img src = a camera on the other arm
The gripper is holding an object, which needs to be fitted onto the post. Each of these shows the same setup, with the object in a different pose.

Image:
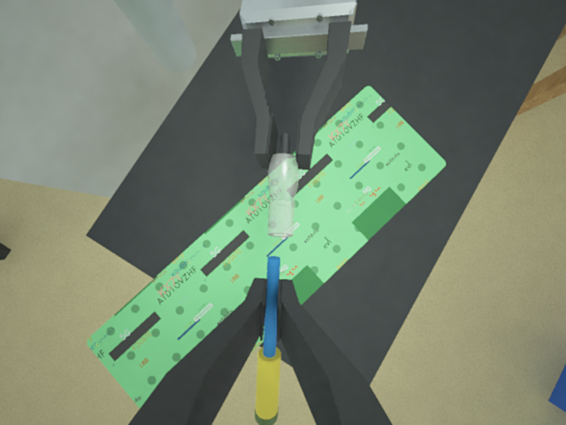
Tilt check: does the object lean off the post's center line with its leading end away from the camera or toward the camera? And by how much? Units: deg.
0 degrees
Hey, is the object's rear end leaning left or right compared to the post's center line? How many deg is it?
0 degrees

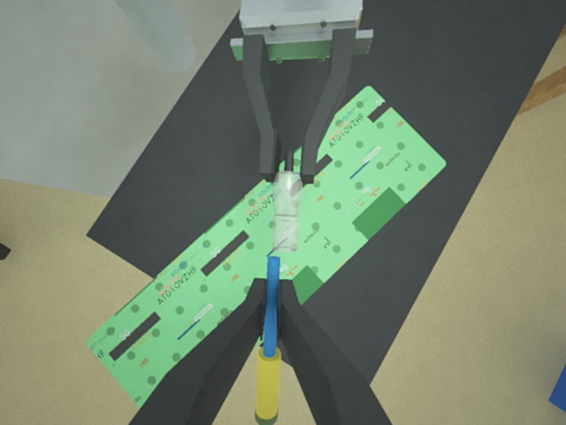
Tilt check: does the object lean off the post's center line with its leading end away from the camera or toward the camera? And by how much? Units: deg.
0 degrees
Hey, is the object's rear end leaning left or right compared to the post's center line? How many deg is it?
0 degrees

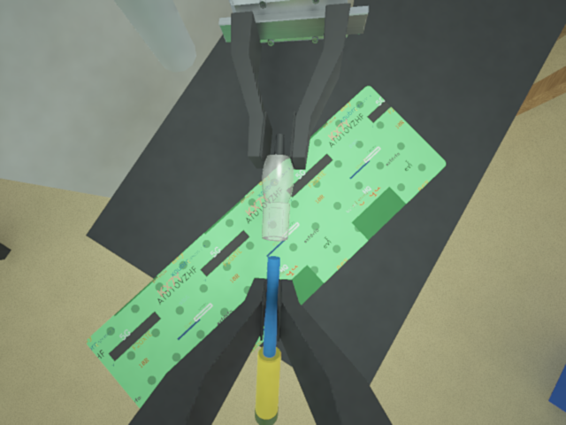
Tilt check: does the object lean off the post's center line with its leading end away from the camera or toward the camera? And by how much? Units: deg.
0 degrees
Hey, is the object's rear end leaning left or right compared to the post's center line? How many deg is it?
0 degrees

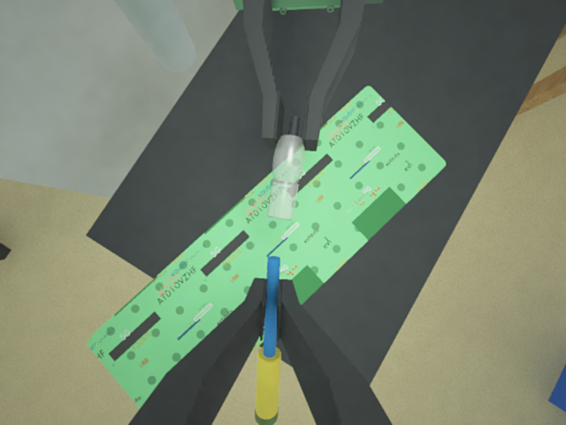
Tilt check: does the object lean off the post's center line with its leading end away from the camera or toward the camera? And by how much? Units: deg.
2 degrees toward
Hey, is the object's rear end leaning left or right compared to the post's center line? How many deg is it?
6 degrees right

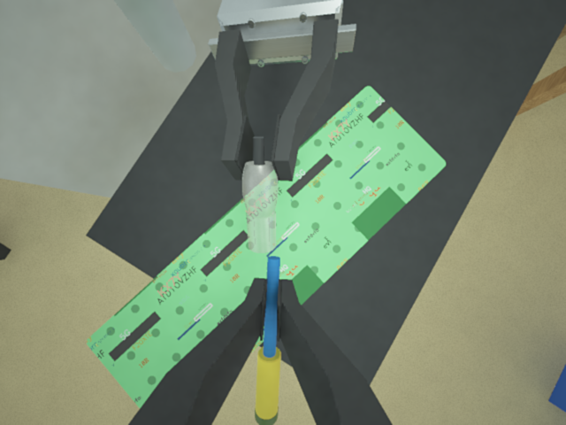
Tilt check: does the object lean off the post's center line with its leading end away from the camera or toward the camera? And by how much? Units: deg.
20 degrees away
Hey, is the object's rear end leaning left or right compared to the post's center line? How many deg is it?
3 degrees left

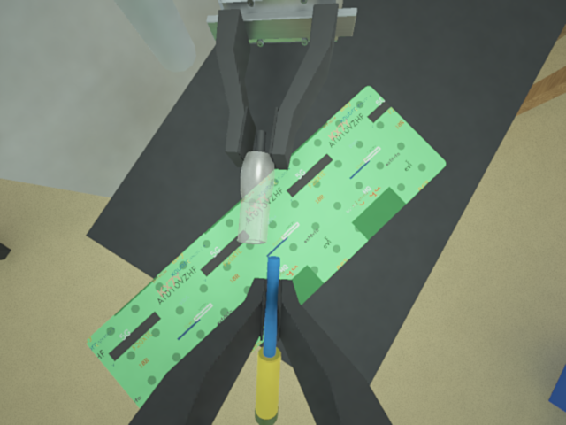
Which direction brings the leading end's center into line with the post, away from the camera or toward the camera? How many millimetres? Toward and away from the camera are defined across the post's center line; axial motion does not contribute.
9 mm away
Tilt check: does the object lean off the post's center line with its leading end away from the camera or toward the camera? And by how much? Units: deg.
3 degrees toward
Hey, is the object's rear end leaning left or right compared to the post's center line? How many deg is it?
2 degrees right

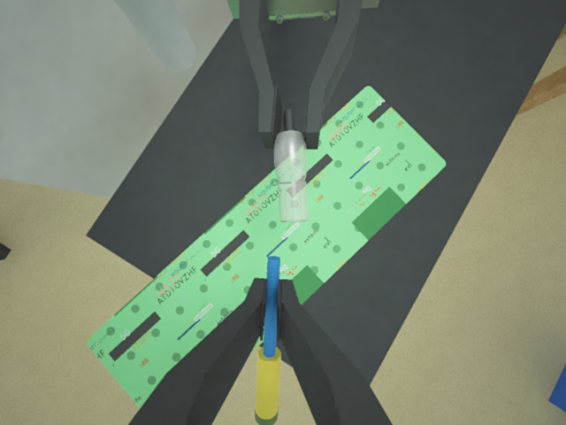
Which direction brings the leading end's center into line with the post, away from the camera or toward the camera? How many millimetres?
6 mm away
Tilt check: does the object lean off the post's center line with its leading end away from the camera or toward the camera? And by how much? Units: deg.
1 degree toward
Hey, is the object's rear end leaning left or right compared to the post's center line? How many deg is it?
6 degrees left

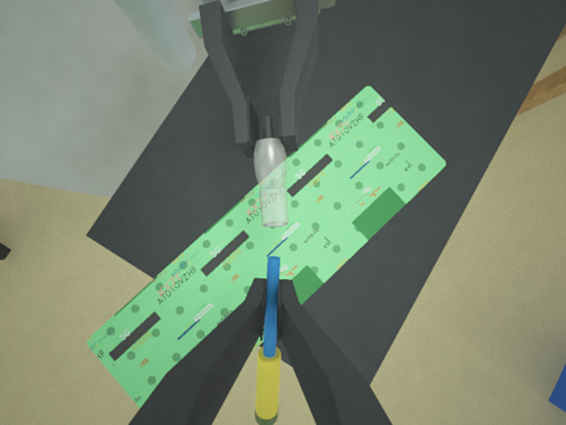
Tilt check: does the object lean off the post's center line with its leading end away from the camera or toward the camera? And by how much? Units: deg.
5 degrees away
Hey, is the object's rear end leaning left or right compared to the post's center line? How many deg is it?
7 degrees left
